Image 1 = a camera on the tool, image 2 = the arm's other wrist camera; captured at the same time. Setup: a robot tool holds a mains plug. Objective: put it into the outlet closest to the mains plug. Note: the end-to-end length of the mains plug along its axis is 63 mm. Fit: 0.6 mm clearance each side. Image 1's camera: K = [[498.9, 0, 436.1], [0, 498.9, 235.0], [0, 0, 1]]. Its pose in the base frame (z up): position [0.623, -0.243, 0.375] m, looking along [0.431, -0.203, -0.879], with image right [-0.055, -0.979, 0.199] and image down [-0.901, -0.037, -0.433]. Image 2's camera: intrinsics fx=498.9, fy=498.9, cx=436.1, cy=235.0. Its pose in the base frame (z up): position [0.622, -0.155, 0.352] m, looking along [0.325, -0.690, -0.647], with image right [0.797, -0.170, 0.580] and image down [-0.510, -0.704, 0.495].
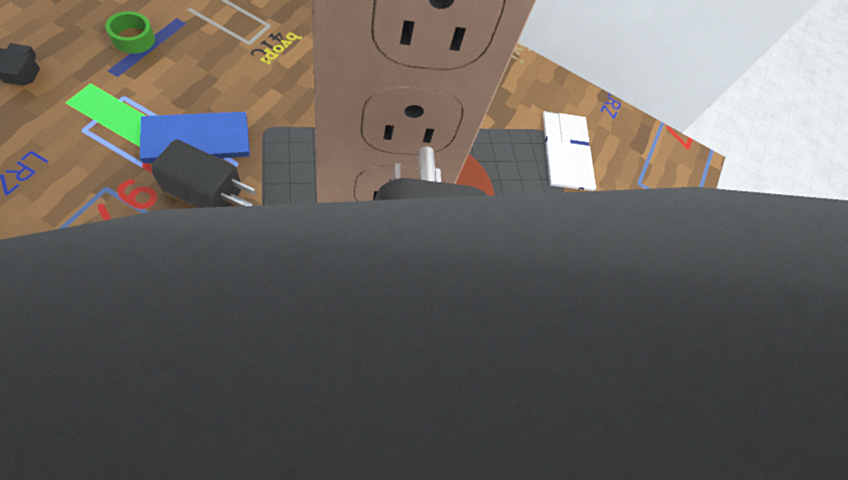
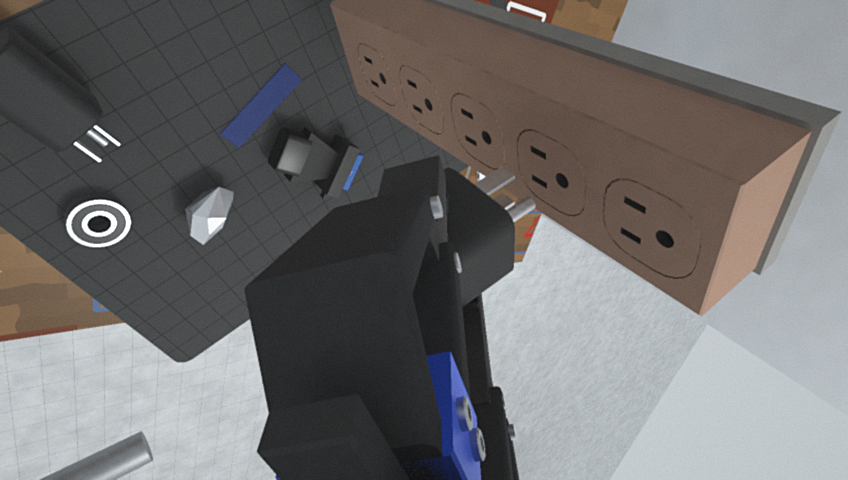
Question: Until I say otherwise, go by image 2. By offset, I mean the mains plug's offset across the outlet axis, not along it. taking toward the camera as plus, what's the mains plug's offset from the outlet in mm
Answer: -3.6 mm
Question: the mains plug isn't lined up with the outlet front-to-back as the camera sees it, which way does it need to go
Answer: forward, toward the camera
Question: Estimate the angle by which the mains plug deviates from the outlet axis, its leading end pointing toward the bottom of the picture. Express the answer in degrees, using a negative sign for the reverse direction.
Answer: 0
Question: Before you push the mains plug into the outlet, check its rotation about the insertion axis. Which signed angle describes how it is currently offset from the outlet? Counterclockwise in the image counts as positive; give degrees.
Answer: -6°
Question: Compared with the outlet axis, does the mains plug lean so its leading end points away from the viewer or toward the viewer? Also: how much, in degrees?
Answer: 0 degrees
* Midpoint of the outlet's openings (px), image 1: (411,124)
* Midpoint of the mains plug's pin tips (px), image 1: (419,161)
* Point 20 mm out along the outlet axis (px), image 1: (413,179)
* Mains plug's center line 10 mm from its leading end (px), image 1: (421,189)
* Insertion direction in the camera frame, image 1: [-0.05, -0.90, 0.43]
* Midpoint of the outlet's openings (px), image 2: (549,173)
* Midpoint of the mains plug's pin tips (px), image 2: (519,192)
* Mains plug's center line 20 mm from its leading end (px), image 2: (475,222)
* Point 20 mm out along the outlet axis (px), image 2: (505,201)
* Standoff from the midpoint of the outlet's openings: 11.9 mm
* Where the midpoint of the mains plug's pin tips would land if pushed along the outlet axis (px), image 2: (544,176)
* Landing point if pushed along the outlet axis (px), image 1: (418,129)
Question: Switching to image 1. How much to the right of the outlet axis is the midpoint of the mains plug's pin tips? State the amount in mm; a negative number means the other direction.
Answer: 2.2
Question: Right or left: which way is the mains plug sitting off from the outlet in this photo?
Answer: right
